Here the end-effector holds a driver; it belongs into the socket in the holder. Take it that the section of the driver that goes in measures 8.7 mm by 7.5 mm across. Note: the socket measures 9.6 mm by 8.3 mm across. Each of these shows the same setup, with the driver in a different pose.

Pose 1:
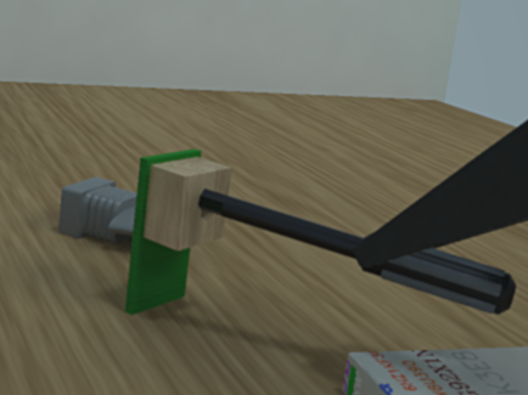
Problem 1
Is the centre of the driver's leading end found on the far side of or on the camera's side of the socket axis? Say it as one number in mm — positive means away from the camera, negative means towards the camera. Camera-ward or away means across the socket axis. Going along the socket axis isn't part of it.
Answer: -10
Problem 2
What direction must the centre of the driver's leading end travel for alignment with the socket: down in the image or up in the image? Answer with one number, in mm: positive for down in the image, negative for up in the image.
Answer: 3
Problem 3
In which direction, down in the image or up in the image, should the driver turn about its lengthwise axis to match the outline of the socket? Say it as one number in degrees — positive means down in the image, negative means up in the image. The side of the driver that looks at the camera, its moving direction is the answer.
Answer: 3
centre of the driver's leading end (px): (201, 198)

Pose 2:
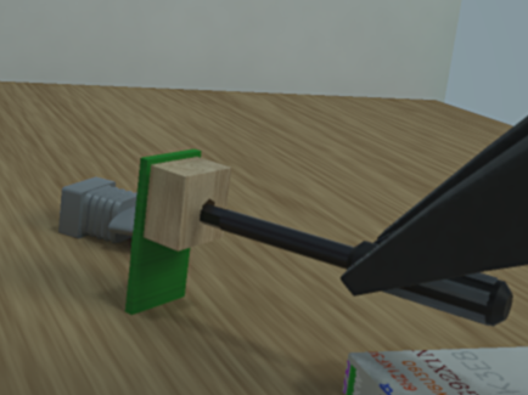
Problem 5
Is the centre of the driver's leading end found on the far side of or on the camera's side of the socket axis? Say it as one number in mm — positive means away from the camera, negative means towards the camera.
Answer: -5
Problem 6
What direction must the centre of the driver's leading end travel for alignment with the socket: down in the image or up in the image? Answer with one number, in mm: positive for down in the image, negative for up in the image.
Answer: -2
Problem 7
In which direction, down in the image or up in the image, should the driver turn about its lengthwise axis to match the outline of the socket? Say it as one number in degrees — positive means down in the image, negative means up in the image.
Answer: 1
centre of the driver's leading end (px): (204, 213)

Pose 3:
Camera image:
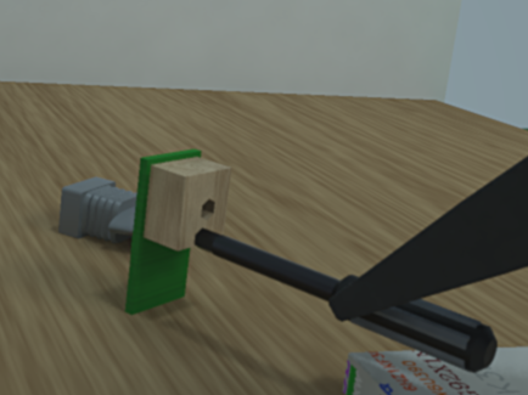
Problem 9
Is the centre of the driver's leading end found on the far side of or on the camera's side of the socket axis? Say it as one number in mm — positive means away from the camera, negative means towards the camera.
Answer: -7
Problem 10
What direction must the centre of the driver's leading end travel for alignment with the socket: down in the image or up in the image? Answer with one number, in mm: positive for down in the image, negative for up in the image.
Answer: -12
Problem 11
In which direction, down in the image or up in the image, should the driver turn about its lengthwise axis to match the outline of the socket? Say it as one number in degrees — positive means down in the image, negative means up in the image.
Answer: 3
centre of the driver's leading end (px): (199, 237)

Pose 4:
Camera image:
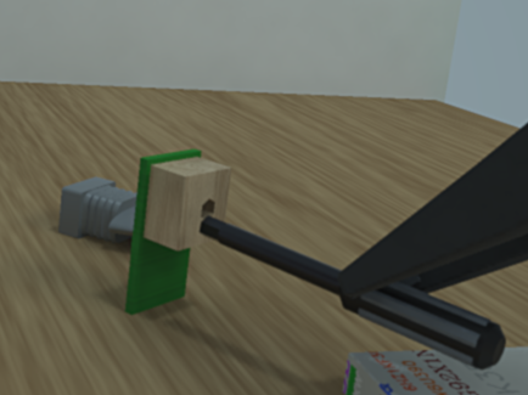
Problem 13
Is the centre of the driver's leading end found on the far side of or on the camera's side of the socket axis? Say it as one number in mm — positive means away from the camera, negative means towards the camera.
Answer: -9
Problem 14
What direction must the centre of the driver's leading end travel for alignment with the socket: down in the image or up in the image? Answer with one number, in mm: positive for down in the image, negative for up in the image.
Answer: -6
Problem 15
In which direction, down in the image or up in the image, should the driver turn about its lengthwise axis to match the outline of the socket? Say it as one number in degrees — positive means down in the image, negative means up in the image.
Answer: 3
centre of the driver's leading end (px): (205, 225)

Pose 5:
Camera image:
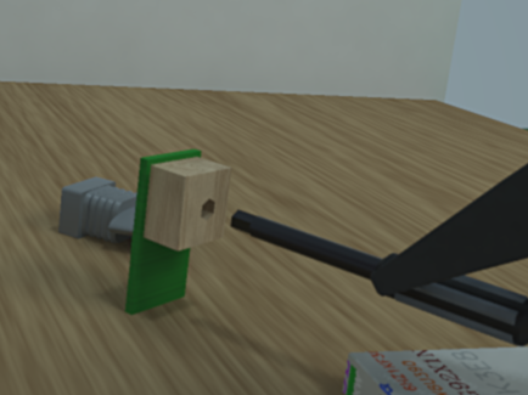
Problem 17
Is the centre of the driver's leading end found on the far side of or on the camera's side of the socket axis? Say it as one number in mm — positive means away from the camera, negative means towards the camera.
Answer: 0
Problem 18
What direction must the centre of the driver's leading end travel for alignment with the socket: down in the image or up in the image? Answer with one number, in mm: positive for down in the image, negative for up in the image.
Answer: 0
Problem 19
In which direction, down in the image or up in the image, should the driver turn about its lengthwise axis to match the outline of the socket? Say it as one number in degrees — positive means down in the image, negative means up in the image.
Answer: 0
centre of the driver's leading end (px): (235, 219)

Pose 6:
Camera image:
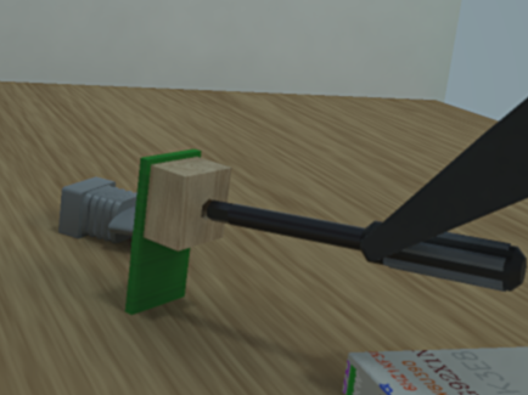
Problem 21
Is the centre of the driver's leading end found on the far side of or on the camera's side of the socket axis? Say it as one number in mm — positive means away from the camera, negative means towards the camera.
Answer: -3
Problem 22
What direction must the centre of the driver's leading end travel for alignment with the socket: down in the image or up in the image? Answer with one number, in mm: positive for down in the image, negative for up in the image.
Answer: 0
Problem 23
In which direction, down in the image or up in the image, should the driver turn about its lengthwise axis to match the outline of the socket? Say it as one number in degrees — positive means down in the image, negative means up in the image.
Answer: 0
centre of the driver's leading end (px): (211, 210)

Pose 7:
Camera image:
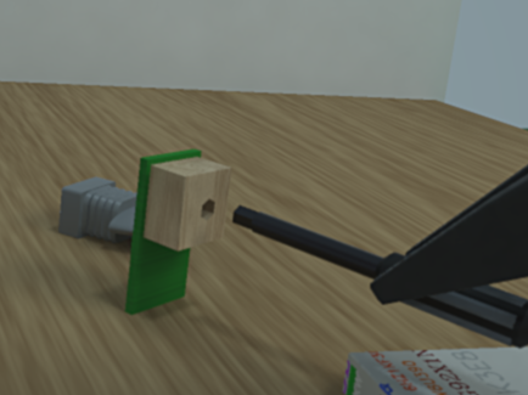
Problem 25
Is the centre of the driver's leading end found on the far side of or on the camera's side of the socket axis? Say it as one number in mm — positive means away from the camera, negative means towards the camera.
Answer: 2
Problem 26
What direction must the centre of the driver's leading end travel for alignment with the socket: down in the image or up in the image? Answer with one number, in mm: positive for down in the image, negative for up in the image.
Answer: 2
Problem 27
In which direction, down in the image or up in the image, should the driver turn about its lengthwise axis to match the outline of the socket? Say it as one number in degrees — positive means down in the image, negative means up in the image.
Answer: -4
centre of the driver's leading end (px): (237, 214)

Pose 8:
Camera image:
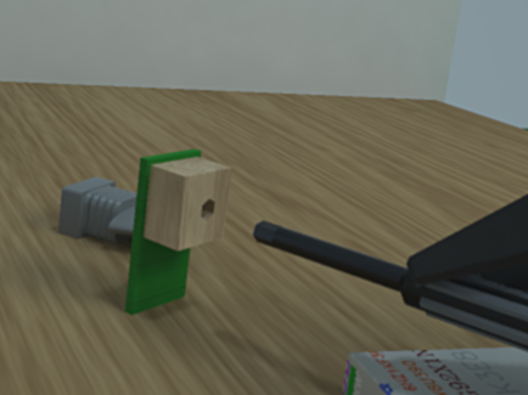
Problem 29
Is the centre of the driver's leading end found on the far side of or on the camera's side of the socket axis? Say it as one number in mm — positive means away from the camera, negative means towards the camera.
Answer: -1
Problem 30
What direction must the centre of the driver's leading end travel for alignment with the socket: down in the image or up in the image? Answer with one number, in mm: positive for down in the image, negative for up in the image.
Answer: -1
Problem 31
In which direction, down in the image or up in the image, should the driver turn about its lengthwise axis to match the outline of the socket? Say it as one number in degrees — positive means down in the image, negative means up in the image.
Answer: 17
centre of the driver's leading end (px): (258, 230)
